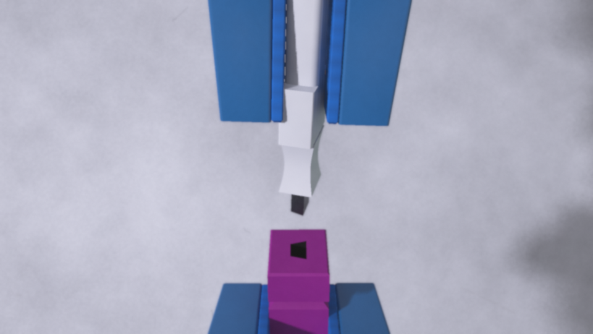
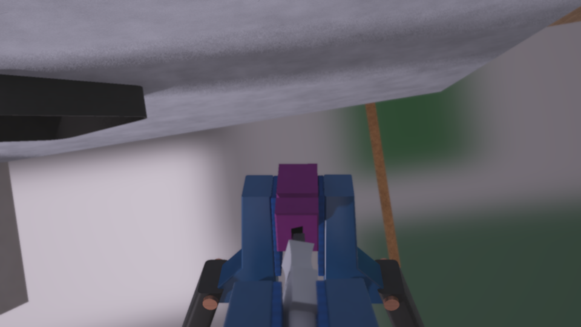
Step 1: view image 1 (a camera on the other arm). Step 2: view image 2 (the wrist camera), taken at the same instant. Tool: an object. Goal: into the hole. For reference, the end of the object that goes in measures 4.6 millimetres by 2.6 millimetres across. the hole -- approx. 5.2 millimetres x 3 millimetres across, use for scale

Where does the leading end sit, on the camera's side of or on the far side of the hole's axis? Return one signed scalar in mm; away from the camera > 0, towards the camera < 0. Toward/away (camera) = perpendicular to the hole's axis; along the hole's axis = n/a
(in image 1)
4.1

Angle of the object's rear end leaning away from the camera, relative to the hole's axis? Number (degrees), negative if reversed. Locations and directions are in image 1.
2

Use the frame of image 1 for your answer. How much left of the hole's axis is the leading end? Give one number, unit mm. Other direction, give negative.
-0.2

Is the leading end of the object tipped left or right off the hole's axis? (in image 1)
left

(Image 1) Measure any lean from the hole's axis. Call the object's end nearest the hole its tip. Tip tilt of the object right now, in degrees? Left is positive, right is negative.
+2°

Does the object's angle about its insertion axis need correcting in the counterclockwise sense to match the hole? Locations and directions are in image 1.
Yes.

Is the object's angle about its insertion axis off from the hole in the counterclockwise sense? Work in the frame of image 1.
No.

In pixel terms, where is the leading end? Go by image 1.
(299, 208)

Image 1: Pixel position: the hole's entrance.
(298, 250)

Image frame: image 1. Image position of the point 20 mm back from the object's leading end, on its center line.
(303, 108)

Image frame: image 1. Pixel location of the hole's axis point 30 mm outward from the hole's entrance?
(297, 100)

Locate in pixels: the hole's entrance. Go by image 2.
(297, 233)

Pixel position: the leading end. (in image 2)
(297, 239)

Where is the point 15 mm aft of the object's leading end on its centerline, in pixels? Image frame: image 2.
(298, 284)

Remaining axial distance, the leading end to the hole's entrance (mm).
6.5 mm

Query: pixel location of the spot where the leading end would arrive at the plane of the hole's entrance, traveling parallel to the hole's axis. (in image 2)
(297, 221)

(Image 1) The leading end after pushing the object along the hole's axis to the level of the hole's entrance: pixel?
(299, 235)

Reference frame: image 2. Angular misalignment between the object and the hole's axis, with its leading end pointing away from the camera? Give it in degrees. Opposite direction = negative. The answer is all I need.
2
